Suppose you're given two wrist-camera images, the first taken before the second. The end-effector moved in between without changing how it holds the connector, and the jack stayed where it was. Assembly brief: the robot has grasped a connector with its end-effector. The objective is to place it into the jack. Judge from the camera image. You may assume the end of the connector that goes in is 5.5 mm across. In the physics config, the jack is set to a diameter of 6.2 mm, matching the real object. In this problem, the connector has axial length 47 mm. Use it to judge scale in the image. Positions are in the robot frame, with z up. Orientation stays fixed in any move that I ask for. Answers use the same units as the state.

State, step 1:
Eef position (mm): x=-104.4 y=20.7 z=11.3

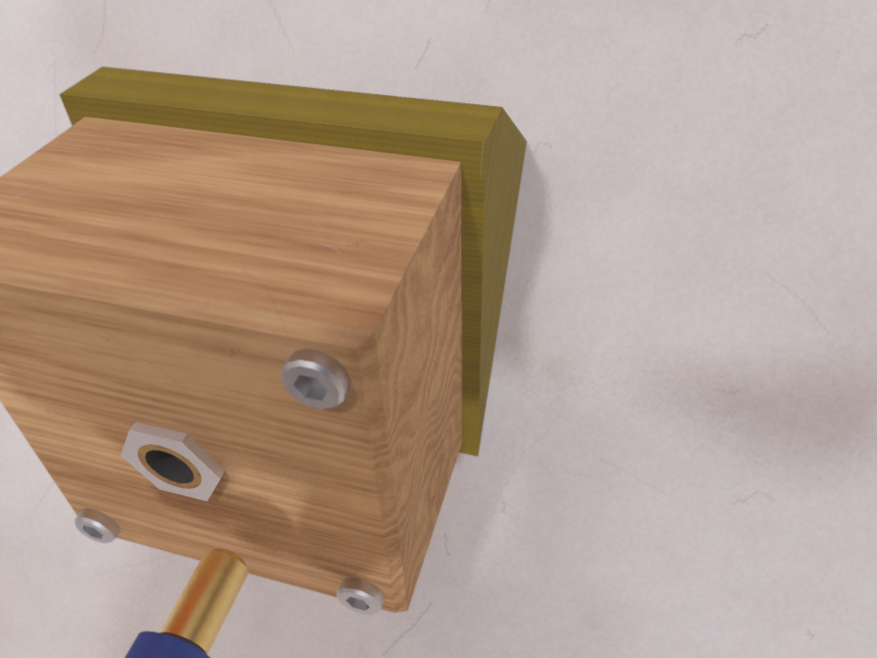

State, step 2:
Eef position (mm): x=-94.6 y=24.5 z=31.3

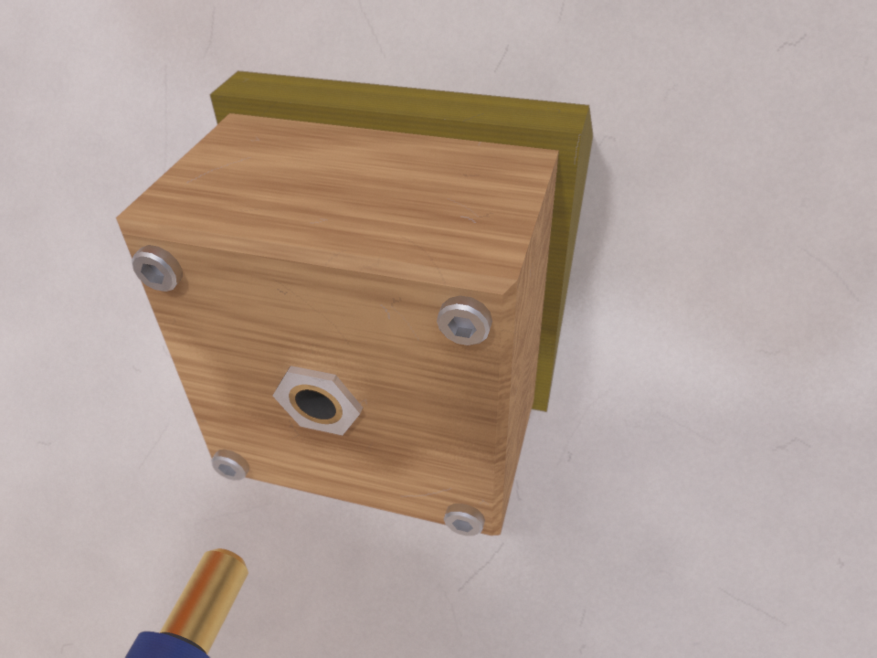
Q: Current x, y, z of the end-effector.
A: x=-94.6 y=24.5 z=31.3
